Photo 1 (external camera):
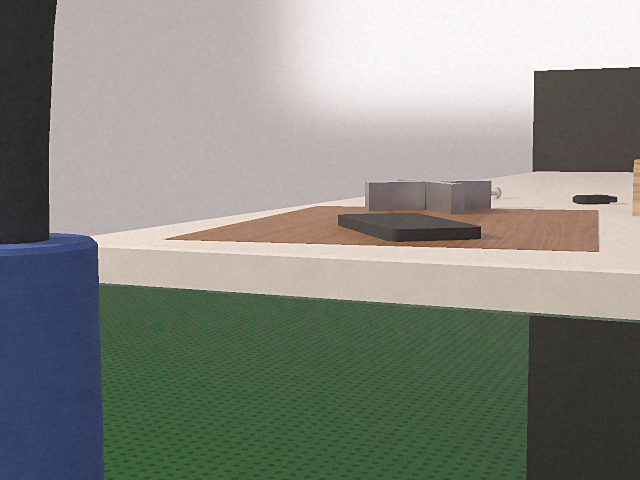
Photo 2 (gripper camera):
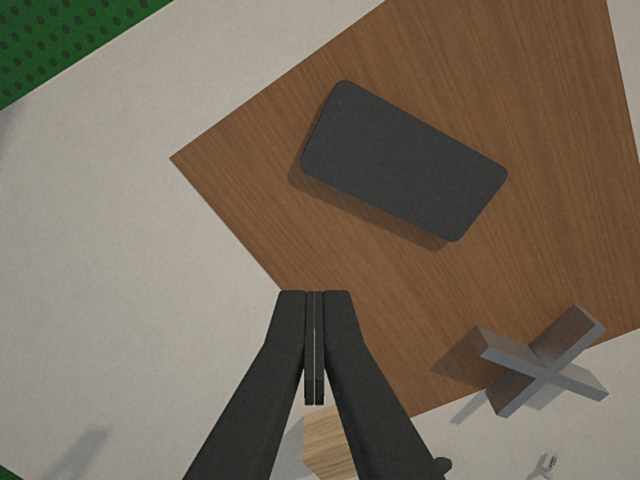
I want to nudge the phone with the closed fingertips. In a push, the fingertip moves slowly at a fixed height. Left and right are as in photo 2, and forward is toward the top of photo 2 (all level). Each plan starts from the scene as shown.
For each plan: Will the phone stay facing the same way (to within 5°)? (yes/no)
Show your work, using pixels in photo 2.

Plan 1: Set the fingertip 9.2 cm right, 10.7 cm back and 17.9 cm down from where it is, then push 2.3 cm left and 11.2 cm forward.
Center of mass: (403, 168)
Path: (416, 271) to (405, 148)
Looking along the push, its line passes 0.3 cm right of the center of mass.
The fingertip meets that side 38° from head-on, so it slides along it, and the force ends up right of the center of mass.
That turns it counterclockwise.
Answer: no

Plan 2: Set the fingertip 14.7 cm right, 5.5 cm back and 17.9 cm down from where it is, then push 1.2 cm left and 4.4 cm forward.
Center of mass: (403, 168)
Path: (489, 219) to (487, 168)
Looking along the push, its line passes 6.3 cm right of the center of mass.
Pushing on the right turns it counterclockwise.
Answer: no

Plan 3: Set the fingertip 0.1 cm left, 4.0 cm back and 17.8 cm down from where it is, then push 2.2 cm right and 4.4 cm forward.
Center of mass: (403, 168)
Path: (313, 204) to (342, 150)
Looking along the push, its line passes 5.0 cm left of the center of mass.
Pushing on the left turns it clockwise.
Answer: no
